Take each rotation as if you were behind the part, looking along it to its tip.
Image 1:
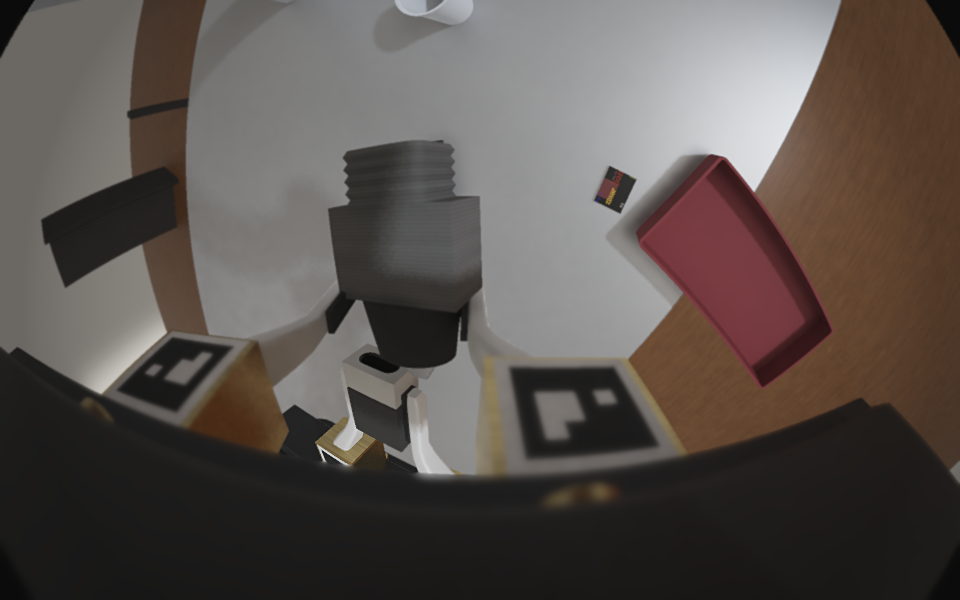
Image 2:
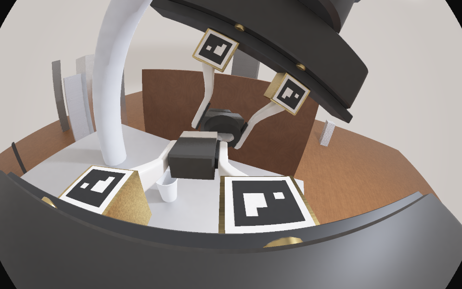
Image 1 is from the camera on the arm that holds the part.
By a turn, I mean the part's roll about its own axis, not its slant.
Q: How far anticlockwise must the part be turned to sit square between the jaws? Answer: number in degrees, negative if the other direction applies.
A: +22
